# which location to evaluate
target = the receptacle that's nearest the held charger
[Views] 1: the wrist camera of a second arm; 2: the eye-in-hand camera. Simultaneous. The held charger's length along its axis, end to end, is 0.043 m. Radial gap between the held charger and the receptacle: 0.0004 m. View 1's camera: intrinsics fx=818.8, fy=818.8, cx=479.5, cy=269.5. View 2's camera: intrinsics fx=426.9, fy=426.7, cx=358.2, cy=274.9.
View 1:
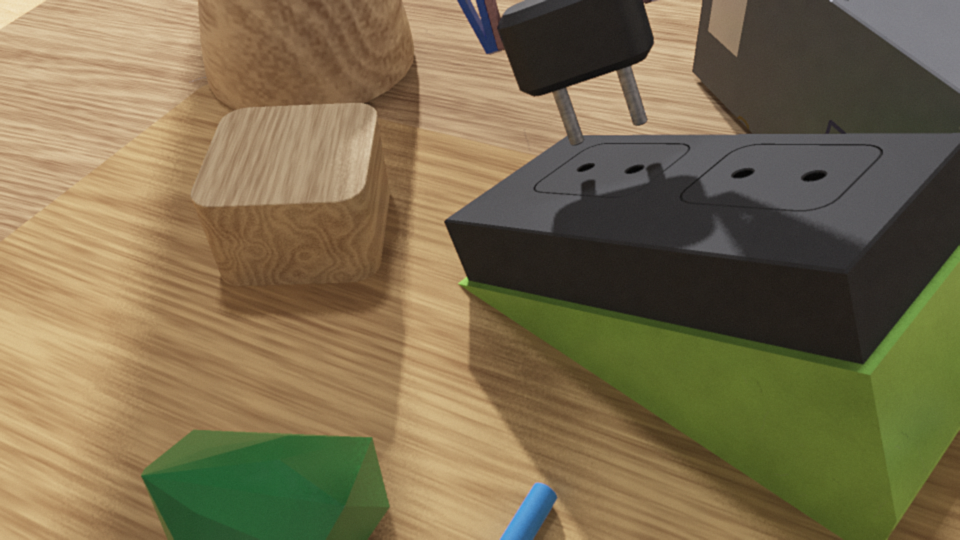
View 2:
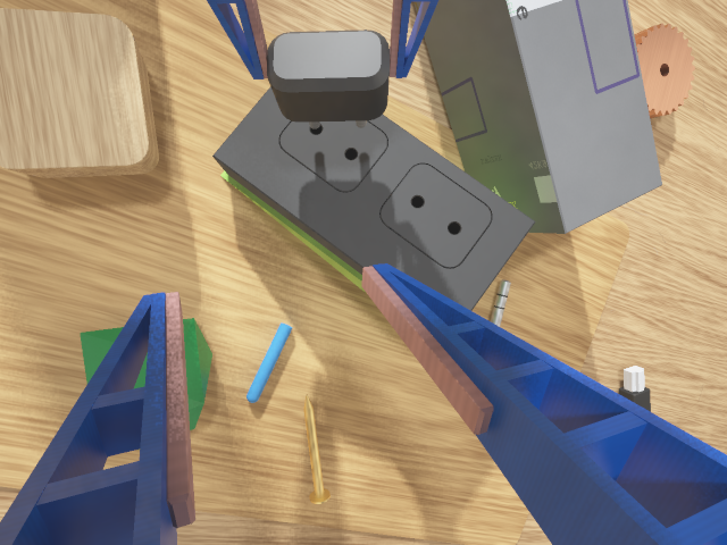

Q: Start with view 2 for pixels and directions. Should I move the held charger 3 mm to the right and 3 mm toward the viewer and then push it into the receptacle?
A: No. That move goes the wrong way. Turn the held charger 37° clockwise, as seen from its rear end. Shift the held charger 3 mm to the left and 3 mm toward the viewer. Then push it straight in.
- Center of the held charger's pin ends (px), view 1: (608, 133)
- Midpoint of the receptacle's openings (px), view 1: (609, 168)
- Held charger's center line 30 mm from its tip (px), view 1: (576, 34)
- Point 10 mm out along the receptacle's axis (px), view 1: (599, 137)
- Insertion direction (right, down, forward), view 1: [0.34, 0.84, 0.42]
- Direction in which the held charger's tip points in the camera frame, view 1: [0.36, 0.85, 0.39]
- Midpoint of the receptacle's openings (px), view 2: (333, 141)
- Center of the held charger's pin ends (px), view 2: (338, 124)
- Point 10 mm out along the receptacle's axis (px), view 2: (332, 130)
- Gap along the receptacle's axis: 9 mm
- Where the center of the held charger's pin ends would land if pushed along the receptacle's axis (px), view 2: (339, 134)
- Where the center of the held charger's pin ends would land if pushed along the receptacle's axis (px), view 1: (617, 162)
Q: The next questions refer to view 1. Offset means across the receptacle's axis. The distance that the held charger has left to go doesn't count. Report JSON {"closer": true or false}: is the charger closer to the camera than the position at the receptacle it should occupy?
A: {"closer": false}
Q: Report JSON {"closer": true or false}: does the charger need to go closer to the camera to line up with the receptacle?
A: {"closer": true}
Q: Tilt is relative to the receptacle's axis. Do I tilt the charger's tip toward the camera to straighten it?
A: No.
